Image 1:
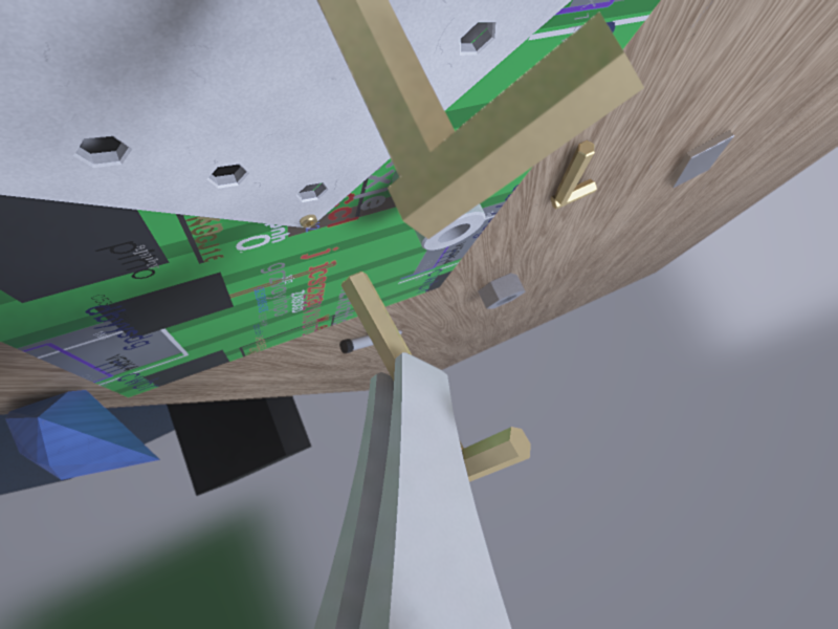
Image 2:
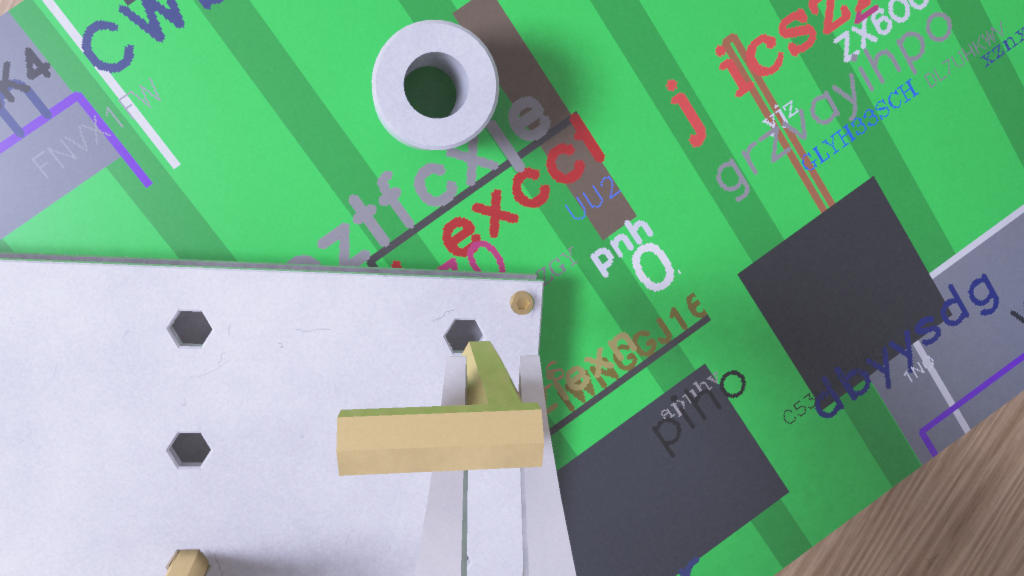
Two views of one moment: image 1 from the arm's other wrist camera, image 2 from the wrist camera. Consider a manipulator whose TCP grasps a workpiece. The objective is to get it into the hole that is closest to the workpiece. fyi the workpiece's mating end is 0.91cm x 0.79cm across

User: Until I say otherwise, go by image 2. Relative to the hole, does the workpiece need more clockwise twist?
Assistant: Yes.

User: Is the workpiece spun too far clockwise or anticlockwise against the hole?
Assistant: anticlockwise

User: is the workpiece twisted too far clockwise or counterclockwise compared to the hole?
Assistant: counterclockwise

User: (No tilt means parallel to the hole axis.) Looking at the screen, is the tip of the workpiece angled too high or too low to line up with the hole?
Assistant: Too low

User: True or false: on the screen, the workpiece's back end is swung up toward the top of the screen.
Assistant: True

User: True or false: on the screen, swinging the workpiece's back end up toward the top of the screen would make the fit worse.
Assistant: True

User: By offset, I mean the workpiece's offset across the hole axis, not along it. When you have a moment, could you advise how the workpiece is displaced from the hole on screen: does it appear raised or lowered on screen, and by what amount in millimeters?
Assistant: Raised, 2 mm

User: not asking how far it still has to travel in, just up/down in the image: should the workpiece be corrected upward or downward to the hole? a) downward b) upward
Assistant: a

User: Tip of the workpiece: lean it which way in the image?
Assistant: Left

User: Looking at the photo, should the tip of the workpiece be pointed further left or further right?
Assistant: It should be pointed further left.
